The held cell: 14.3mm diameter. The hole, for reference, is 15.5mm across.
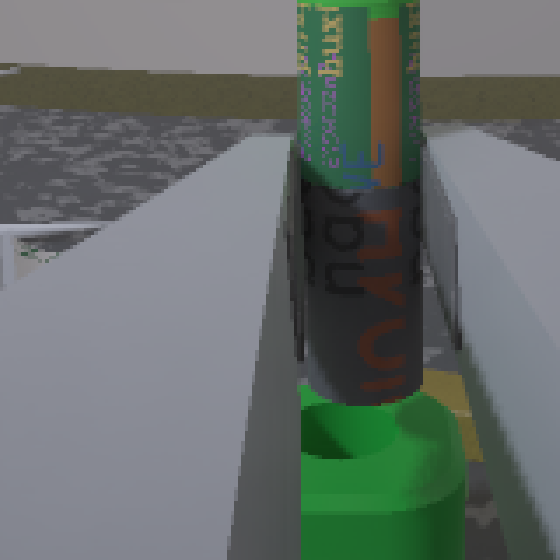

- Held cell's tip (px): x=366, y=382
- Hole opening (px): x=340, y=429
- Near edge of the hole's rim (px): x=340, y=459
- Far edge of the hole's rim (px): x=340, y=401
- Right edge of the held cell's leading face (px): x=423, y=380
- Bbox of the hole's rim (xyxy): [282, 401, 398, 459]
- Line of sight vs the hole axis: 58 deg
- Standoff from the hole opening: 11 mm
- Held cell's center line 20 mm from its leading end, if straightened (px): x=363, y=239
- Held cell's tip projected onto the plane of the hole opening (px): x=367, y=450
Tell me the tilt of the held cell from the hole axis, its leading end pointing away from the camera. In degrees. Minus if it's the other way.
-2
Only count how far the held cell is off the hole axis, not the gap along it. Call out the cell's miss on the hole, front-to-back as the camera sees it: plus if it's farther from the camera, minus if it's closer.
-6 mm
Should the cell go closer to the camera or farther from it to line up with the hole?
Farther
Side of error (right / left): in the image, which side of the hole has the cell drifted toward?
Right
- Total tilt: 2 deg
